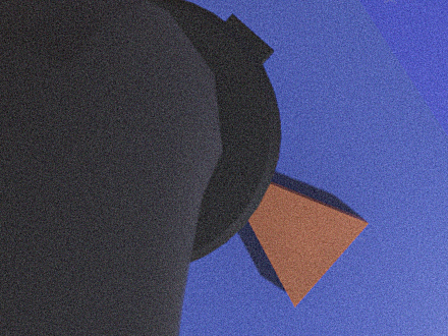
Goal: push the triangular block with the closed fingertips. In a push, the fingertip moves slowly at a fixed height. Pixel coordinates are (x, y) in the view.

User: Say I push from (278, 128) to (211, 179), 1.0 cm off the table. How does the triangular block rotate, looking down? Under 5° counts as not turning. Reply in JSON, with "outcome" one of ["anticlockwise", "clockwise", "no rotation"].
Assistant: {"outcome": "anticlockwise"}
